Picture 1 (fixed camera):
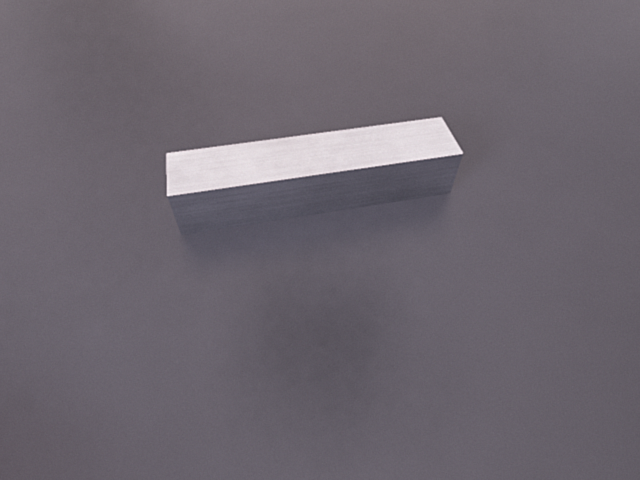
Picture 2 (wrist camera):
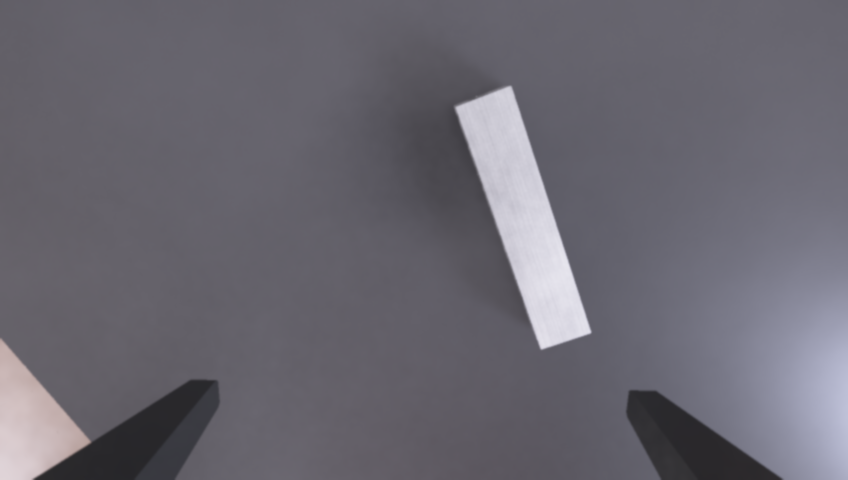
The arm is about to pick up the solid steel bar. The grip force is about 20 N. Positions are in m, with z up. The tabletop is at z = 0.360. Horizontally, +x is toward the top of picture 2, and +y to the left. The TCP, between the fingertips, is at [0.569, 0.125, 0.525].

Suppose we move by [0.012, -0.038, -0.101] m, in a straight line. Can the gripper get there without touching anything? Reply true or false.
true

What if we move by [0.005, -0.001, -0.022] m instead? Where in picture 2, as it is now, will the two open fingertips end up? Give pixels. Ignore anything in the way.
[250, 330] and [604, 339]

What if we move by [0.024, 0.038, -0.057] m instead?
[158, 228] and [453, 234]

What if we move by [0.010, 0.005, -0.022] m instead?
[225, 314] and [582, 322]
